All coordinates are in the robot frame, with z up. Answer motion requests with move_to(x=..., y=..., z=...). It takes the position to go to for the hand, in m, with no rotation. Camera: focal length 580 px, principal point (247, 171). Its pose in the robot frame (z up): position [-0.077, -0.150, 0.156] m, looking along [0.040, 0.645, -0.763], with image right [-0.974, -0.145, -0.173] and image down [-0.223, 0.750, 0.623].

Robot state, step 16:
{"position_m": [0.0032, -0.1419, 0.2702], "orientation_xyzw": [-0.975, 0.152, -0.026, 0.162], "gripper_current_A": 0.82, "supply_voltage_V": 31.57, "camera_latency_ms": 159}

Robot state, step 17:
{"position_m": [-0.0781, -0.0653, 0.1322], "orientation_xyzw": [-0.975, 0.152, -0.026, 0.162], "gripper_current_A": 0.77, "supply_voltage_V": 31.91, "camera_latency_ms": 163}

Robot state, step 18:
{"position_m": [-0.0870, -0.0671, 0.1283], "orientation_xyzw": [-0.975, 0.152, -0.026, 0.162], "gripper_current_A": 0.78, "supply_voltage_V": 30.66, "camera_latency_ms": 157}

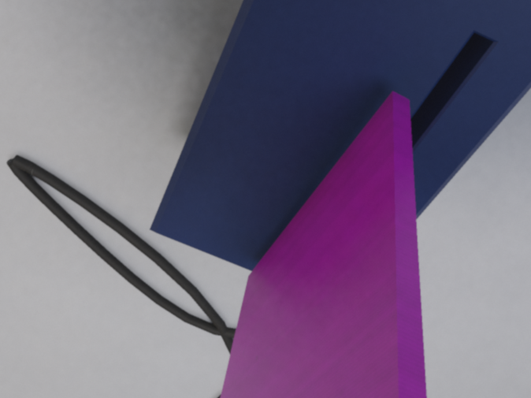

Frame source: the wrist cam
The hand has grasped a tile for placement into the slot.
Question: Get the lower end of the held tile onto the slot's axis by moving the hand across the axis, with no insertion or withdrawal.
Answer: move_to(x=-0.1003, y=-0.0771, z=0.1283)
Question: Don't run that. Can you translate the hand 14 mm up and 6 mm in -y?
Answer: move_to(x=-0.0870, y=-0.0731, z=0.1423)
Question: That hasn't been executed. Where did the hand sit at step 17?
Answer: [-0.0781, -0.0653, 0.1322]
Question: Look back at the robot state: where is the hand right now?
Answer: [-0.0870, -0.0671, 0.1283]
